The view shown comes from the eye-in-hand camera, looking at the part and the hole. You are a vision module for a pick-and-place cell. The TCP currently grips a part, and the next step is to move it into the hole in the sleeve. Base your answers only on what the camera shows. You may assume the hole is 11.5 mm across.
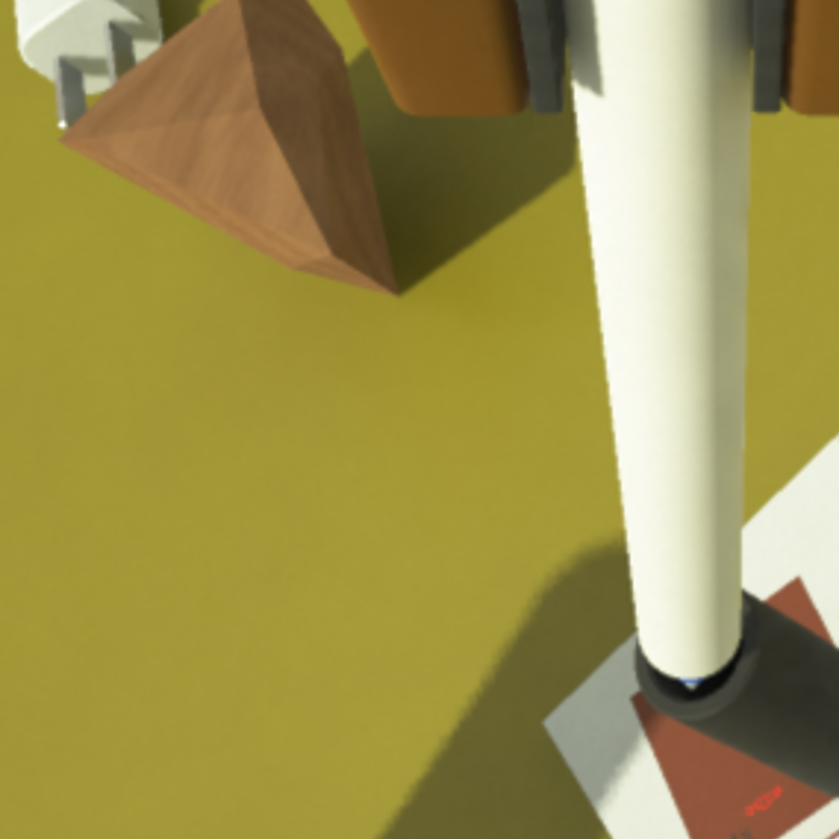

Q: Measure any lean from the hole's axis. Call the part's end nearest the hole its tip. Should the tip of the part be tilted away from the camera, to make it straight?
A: No
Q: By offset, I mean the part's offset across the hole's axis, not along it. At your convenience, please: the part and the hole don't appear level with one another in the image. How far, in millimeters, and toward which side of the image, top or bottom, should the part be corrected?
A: Toward the top, 3.5 mm
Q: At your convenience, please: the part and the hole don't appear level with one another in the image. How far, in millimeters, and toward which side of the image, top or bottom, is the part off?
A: Toward the bottom, 3.5 mm
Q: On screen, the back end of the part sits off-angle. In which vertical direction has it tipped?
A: Up
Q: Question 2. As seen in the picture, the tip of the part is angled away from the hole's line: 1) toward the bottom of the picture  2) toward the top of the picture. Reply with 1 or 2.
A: 1
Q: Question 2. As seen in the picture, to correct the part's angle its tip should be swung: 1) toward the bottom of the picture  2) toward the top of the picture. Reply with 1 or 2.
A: 2
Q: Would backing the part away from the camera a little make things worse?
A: No
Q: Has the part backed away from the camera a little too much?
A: No
